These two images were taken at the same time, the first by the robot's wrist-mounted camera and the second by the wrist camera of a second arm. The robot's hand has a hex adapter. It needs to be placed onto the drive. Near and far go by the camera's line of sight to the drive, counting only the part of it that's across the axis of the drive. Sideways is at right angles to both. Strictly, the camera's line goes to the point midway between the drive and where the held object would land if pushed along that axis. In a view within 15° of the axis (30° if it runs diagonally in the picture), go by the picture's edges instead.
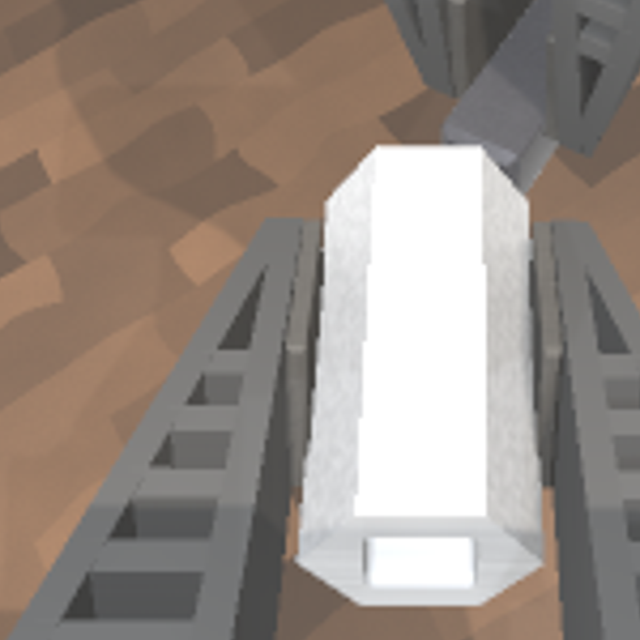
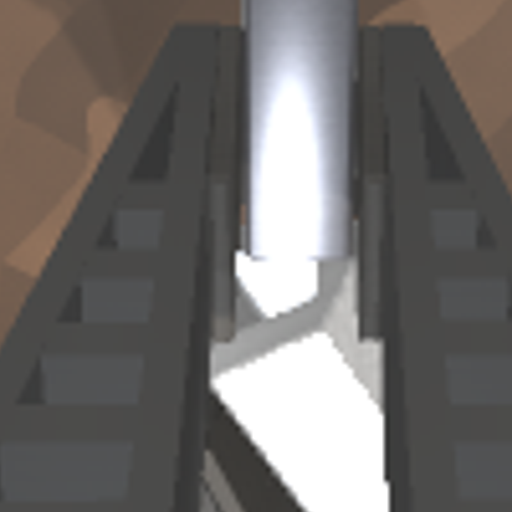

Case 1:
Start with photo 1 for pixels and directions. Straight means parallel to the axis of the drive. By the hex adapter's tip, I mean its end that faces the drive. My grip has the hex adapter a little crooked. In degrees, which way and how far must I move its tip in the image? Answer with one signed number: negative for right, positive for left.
-28°
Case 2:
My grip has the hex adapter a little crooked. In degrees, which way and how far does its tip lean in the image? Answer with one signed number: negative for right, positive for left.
28°
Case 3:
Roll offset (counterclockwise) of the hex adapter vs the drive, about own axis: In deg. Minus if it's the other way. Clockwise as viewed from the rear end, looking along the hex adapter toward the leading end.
-1
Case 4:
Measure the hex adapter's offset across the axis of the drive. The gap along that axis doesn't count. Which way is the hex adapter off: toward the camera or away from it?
Away from the camera, 1 mm.
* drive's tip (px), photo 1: (474, 174)
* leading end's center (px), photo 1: (428, 198)
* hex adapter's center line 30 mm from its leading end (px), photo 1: (422, 476)
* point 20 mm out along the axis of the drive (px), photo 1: (375, 316)
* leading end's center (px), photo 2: (266, 278)
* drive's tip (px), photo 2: (297, 232)
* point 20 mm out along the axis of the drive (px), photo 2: (295, 409)
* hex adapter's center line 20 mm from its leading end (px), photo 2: (370, 425)
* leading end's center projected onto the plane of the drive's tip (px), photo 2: (267, 231)
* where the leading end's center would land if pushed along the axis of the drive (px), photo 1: (452, 165)
